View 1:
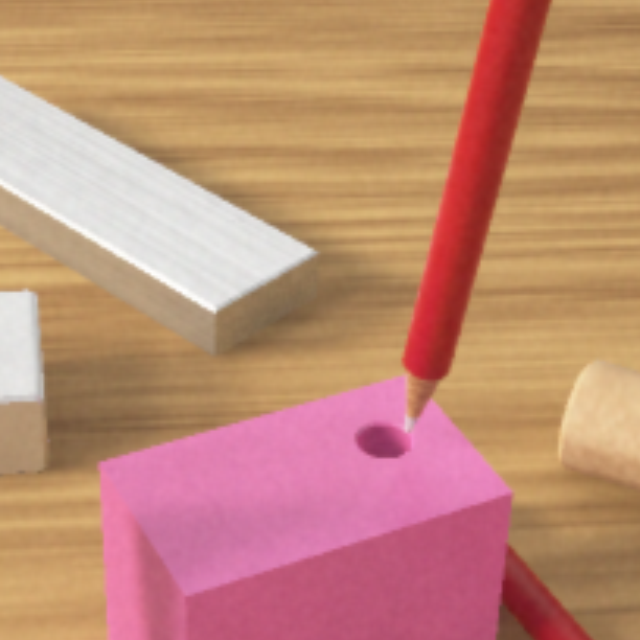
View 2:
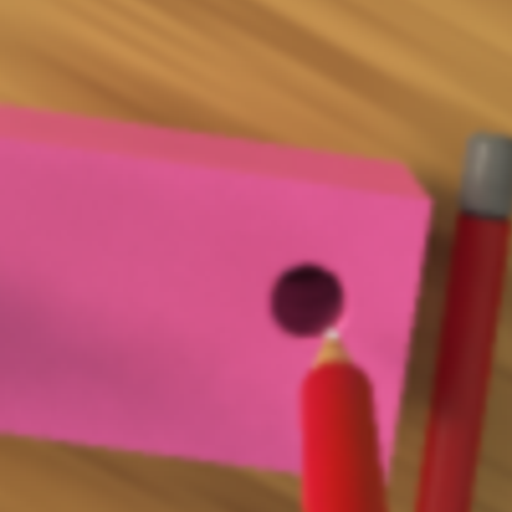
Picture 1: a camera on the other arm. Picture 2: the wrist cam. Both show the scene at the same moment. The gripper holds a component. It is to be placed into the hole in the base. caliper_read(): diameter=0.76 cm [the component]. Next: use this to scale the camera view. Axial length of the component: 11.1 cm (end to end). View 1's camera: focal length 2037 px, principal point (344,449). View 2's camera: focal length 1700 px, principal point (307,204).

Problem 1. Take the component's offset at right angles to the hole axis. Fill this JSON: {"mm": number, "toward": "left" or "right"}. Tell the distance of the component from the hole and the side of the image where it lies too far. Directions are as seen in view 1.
{"mm": 3.7, "toward": "right"}
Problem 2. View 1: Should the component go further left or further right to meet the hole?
left
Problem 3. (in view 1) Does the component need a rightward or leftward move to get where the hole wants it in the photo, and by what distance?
Leftward, 3.7 mm
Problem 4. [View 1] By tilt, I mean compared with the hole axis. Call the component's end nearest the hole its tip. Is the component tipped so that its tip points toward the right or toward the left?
Its tip points toward the left.
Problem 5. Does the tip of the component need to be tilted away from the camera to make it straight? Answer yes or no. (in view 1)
no
